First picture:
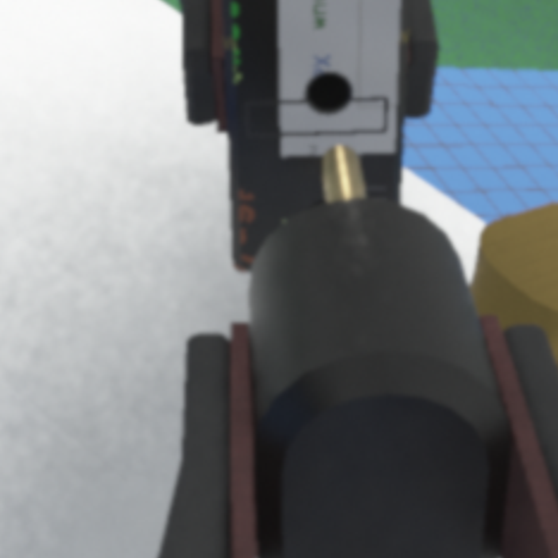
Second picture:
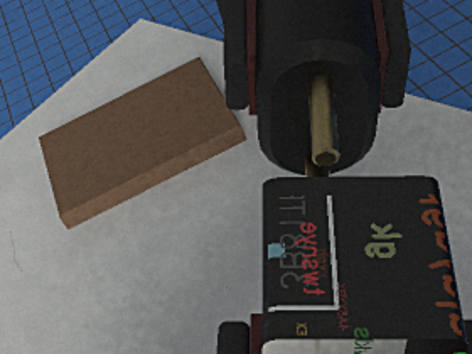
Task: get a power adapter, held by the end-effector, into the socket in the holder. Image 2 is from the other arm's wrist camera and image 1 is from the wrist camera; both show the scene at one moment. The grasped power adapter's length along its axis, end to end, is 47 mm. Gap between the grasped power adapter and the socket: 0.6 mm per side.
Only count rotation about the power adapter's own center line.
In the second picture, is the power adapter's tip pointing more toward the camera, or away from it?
toward

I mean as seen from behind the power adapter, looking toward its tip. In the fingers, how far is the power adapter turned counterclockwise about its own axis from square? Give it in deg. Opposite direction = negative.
0.0
